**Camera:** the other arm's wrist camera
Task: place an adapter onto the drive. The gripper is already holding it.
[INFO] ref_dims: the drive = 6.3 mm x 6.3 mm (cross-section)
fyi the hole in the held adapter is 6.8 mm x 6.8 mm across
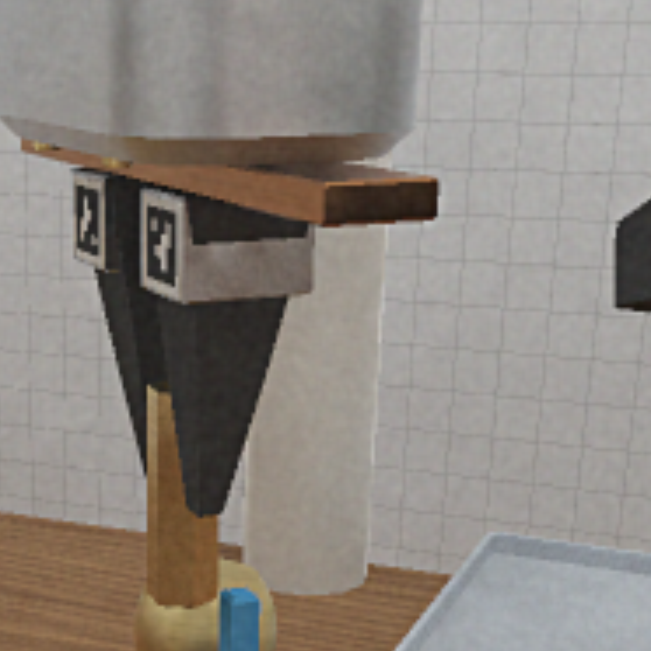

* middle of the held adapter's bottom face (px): (182, 596)
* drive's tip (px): (239, 591)
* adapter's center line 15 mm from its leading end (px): (182, 523)
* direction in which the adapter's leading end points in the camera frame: [0.00, 0.94, 0.34]
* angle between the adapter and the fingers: 0.0°

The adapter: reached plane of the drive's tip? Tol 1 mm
yes
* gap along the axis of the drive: 0.2 mm
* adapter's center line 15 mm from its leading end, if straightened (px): (183, 523)
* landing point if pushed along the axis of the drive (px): (182, 597)

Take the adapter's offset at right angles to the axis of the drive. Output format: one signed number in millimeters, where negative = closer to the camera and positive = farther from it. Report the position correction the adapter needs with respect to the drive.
3.8

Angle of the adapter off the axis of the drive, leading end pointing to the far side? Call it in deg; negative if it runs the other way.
0.9
